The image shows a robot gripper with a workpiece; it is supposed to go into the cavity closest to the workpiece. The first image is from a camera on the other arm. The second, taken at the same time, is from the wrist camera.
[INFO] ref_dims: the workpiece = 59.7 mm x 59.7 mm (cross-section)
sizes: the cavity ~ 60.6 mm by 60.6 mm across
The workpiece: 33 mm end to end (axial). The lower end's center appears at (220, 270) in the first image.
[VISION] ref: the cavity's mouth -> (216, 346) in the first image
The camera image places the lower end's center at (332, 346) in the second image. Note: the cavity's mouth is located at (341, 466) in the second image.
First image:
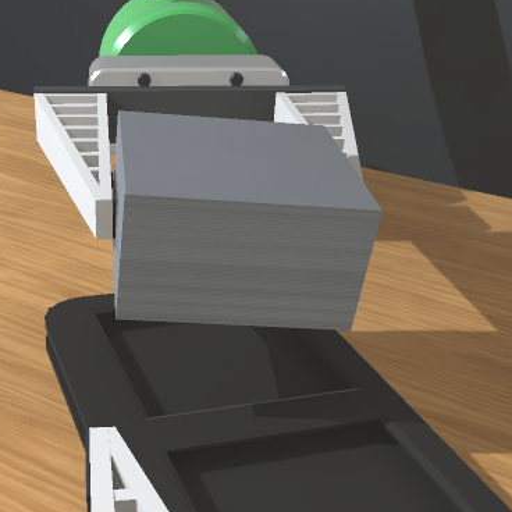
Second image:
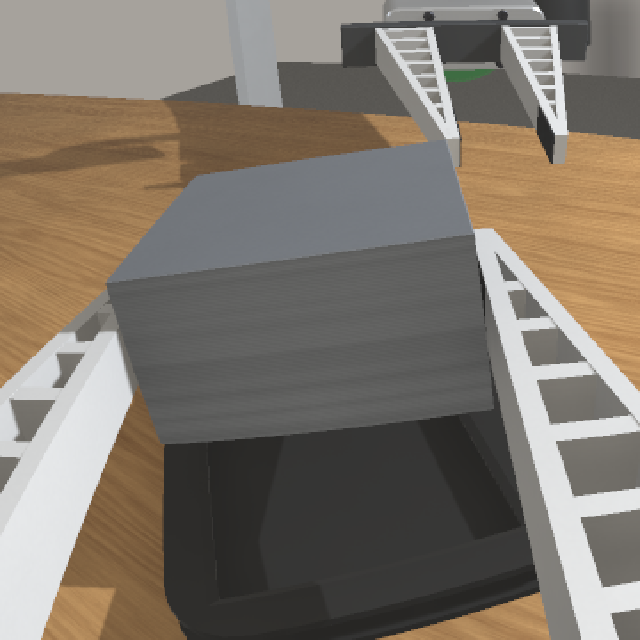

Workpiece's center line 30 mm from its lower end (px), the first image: (236, 165)
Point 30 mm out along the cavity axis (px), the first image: (224, 253)
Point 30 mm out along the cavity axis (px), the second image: (320, 353)
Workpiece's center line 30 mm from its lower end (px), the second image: (304, 211)
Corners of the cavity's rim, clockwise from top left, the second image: (204, 414), (433, 366), (523, 522), (217, 596)
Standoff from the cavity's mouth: 28 mm
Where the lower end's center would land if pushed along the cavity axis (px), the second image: (350, 448)
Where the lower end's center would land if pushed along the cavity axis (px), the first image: (212, 356)
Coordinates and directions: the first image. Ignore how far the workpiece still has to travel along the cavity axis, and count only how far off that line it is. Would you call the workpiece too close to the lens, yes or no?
Yes
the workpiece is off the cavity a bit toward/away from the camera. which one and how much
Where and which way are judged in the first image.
toward, 6 mm
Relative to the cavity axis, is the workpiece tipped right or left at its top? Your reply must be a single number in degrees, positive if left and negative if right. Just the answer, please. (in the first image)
-3.1
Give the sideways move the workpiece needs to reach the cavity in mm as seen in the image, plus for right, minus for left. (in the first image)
+1 mm
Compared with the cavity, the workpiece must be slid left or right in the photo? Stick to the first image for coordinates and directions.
Right
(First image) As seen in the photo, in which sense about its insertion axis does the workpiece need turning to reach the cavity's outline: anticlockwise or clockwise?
anticlockwise
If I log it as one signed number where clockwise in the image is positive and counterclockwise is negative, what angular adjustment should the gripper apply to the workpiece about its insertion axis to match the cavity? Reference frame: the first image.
-13.4°
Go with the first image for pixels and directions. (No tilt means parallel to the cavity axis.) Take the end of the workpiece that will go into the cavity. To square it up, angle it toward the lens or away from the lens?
Toward the lens
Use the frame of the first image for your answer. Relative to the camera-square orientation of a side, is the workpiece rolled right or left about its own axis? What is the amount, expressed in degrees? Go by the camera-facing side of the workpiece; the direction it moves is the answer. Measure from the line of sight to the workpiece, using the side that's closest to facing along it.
Right, 10.9 degrees
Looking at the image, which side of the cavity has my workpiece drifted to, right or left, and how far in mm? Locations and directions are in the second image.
Right, 3 mm
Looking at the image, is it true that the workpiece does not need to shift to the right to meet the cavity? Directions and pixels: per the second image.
Yes
